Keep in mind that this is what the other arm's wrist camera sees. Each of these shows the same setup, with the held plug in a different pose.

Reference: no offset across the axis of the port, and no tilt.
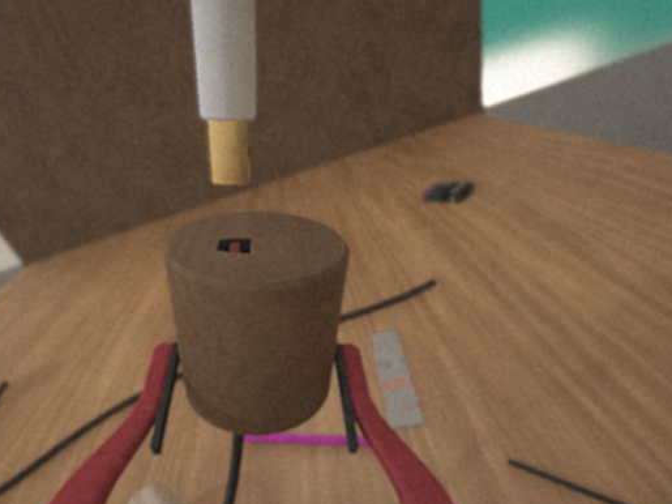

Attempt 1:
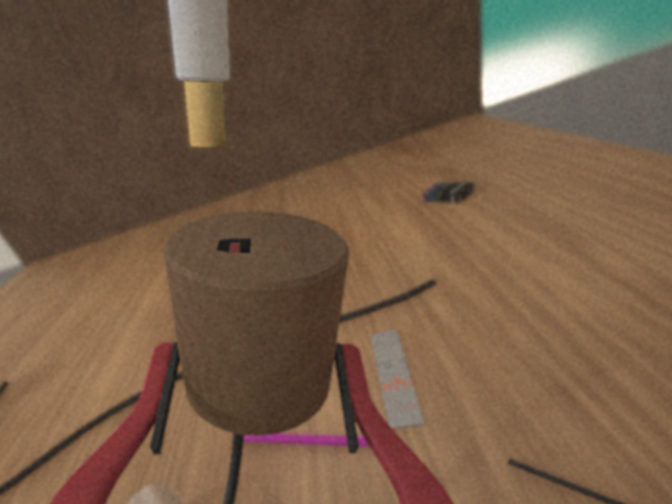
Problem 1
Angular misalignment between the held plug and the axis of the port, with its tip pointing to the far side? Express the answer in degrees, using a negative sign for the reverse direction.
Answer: 0
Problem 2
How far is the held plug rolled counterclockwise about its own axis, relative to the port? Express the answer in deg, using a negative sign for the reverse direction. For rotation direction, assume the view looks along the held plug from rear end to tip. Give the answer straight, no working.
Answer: +5
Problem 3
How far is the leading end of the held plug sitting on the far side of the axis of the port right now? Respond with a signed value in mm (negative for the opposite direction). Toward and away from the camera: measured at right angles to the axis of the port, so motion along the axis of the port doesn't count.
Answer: +7.6
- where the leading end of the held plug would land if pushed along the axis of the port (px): (215, 233)
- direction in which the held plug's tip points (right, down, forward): [-0.03, 0.83, 0.56]
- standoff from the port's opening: 20.2 mm

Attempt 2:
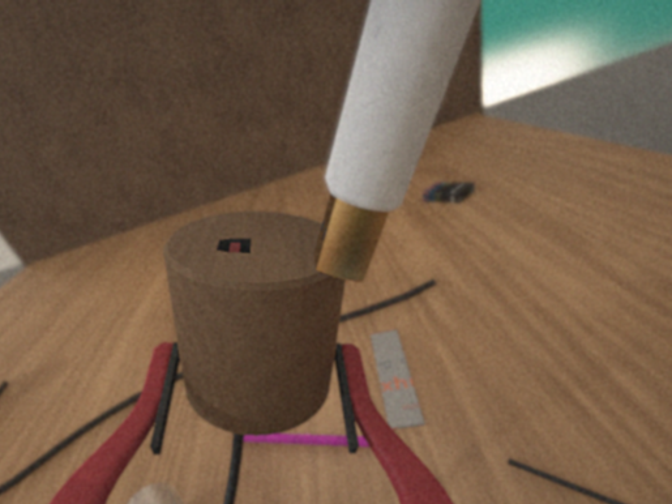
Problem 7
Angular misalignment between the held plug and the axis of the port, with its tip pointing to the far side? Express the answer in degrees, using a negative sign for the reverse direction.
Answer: +1
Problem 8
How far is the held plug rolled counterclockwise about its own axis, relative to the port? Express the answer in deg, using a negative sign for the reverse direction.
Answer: -2
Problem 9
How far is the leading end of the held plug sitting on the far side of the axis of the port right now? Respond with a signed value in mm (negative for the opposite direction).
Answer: -26.8
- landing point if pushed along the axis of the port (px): (330, 311)
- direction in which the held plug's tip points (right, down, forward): [-0.19, 0.81, 0.56]
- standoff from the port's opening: 8.5 mm

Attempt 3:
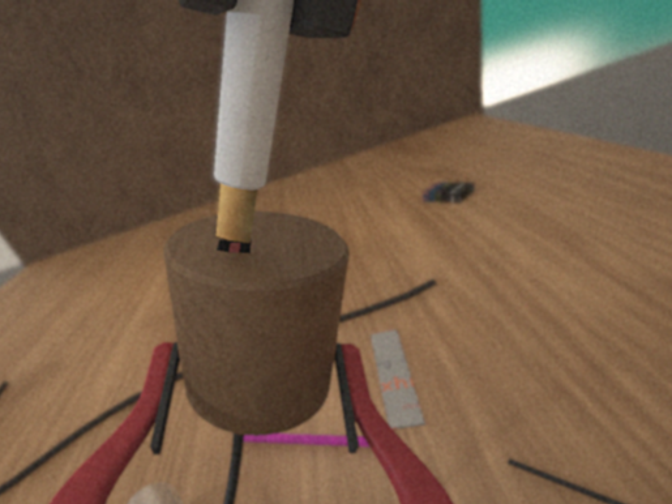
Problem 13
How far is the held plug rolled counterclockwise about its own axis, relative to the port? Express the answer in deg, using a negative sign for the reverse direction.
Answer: +2
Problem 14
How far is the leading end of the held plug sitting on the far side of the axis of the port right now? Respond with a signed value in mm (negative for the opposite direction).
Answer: -2.5
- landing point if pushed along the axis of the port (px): (234, 249)
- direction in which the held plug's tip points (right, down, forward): [-0.18, 0.82, 0.54]
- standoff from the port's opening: 3.6 mm
